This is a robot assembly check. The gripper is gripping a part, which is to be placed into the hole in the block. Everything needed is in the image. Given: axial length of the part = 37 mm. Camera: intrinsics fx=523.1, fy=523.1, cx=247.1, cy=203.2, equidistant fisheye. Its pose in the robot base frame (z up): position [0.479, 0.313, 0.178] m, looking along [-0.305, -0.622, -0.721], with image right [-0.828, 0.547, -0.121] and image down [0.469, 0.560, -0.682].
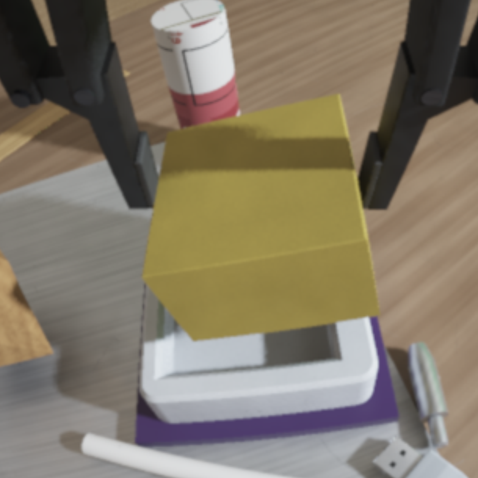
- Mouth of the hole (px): [242, 293]
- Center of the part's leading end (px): [281, 253]
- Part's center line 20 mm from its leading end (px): [265, 214]
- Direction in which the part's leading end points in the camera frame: [0.28, 0.65, 0.71]
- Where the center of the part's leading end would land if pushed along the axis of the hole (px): [285, 286]
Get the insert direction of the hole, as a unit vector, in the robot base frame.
[0.00, 0.00, -1.00]
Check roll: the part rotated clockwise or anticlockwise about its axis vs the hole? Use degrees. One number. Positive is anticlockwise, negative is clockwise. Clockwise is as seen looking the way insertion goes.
-4.1
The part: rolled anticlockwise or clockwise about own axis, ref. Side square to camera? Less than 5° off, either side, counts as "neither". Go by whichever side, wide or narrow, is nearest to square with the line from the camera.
Clockwise
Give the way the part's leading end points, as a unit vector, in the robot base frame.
[-0.15, 0.08, -0.99]
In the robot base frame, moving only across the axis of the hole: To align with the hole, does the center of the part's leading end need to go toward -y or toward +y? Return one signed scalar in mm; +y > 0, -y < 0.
-6.8
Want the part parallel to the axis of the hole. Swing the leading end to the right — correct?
No
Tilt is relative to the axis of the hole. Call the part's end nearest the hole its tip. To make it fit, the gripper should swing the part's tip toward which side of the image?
Left
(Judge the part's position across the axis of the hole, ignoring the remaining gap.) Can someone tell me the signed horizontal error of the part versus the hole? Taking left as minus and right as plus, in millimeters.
+15.1 mm
